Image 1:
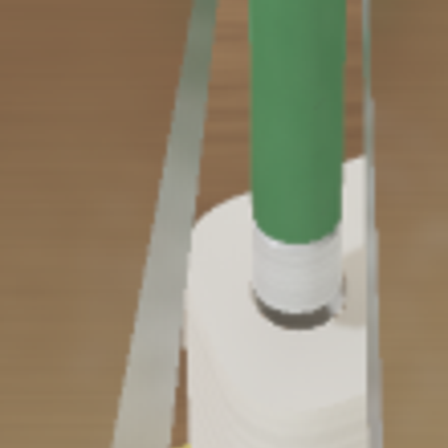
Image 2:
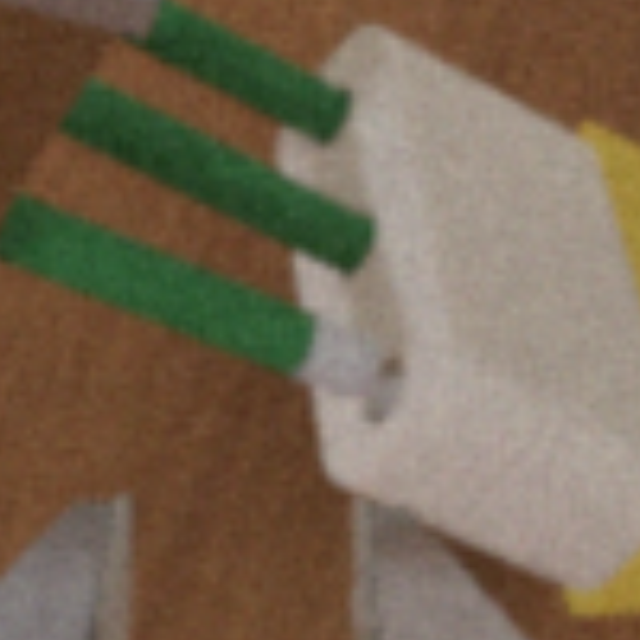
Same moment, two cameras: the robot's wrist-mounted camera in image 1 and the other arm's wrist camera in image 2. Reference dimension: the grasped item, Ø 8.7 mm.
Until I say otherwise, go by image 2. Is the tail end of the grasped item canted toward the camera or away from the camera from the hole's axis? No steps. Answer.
away

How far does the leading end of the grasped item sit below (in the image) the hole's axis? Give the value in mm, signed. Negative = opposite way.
-1.4

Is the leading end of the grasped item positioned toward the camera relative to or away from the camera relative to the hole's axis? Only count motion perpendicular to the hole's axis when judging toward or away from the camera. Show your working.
Image 2: leading end at [367, 371], hole at [382, 390]
Image 1: leading end at [297, 284], hole at [299, 288]
Let g be the gap along the axis, d the offset away from image 2's camera, and s the offset downward in image 2
s ≈ -1.4 mm
In image 2 it looks 2.8 mm out along the axis: 0.88 g + 0.48 d = 2.8
In image 1 it looks -0.3 mm across the axis (right is positive): 0.57 d - 0.82 s = -0.3
Solving: g = 4.6 mm, d = -2.5 mm
So: toward

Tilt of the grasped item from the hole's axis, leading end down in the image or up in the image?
up
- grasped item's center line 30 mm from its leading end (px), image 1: [297, 56]
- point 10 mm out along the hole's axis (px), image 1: [300, 225]
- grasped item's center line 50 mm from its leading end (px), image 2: [18, 229]
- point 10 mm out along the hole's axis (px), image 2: [320, 361]
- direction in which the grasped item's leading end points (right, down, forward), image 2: [0.85, 0.35, 0.39]
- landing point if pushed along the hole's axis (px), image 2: [395, 385]
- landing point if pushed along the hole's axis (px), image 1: [296, 313]

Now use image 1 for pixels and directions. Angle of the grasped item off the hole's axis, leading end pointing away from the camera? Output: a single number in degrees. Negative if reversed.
-5

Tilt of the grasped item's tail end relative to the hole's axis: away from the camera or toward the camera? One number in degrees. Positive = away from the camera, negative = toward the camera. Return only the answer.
5
